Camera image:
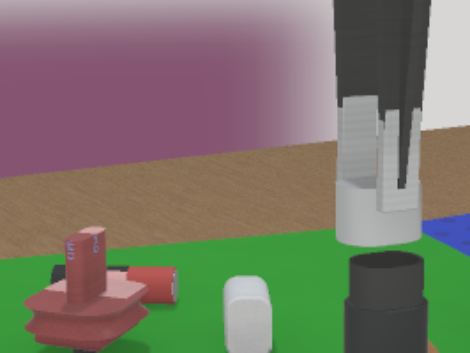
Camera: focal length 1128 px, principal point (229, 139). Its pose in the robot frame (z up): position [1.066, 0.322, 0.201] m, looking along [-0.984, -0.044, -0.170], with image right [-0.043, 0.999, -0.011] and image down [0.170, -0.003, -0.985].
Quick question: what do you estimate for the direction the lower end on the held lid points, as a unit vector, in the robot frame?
[0.04, 0.02, -1.00]
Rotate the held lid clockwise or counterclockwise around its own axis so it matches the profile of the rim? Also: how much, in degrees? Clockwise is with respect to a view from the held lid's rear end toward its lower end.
0°
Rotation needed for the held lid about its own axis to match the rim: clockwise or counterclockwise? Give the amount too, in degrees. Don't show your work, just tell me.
0°
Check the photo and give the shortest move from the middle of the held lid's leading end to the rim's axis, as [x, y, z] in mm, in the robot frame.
[-1.3, 3.1, 0.0]
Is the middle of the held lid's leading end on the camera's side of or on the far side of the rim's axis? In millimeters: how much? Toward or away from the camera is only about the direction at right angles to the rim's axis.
Hard to tell from this view: somewhere between 6.0 mm to the camera's side and 5.0 mm to the far side. I'd look again from closer, or from another side.
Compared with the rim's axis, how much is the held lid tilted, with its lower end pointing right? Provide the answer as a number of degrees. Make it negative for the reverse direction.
1
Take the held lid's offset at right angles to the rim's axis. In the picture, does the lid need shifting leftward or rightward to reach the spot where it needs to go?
It needs shifting rightward.
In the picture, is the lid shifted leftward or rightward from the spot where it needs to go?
It's shifted leftward.
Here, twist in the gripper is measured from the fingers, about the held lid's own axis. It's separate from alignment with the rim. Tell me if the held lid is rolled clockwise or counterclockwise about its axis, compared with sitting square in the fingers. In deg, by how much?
0°
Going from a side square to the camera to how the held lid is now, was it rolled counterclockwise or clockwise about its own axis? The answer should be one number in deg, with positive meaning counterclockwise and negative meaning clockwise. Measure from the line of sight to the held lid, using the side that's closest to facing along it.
29
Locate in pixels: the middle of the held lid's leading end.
(378, 238)
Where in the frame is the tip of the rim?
(386, 259)
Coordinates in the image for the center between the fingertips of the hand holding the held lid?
(375, 200)
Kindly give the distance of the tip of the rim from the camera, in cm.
41.7 cm
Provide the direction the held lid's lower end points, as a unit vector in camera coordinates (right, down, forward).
[0.03, 0.99, 0.13]
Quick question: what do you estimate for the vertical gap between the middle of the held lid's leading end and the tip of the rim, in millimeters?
8.3 mm
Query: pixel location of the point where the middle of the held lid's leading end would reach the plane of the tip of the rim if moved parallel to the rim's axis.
(378, 260)
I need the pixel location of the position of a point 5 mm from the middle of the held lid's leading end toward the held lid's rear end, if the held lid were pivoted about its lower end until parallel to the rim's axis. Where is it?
(378, 224)
